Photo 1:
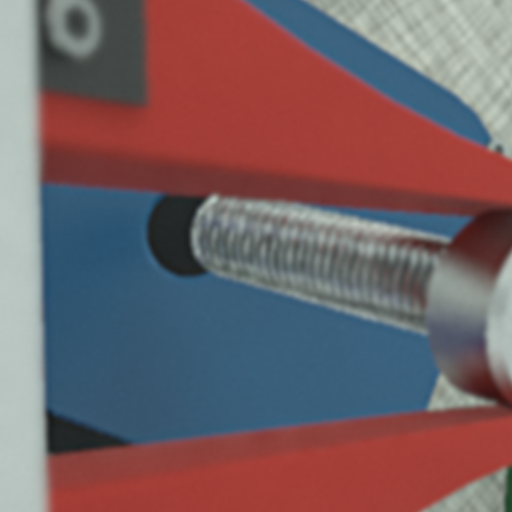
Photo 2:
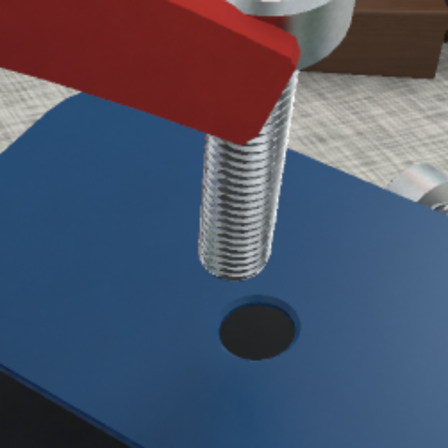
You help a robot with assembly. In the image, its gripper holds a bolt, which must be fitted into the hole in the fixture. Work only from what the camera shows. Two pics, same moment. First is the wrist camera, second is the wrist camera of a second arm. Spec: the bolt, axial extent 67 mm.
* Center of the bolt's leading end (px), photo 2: (233, 253)
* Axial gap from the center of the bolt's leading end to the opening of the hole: 19 mm
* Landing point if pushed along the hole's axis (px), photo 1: (169, 234)
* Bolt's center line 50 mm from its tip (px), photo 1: (465, 293)
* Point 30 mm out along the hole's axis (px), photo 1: (288, 231)
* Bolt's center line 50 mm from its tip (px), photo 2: (257, 40)
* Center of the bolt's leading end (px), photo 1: (226, 233)
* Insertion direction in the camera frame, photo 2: [0.12, 0.58, 0.81]
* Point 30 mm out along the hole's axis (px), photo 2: (252, 205)
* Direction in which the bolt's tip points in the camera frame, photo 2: [0.03, 0.43, 0.90]
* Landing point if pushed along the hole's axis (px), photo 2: (237, 325)
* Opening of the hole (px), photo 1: (191, 233)
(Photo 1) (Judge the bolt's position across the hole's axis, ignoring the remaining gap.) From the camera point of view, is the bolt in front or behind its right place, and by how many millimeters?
In front, 3 mm
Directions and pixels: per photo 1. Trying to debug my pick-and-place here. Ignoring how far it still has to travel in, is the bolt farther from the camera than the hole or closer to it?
Closer
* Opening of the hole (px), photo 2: (256, 327)
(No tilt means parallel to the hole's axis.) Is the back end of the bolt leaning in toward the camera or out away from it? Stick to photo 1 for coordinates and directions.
away
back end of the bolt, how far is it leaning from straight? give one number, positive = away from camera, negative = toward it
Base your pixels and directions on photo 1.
+7°
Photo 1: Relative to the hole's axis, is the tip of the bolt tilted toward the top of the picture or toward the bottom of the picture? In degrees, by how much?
Up, 9°
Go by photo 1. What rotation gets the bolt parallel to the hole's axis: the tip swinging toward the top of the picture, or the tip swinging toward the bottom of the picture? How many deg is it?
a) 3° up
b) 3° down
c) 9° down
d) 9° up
c
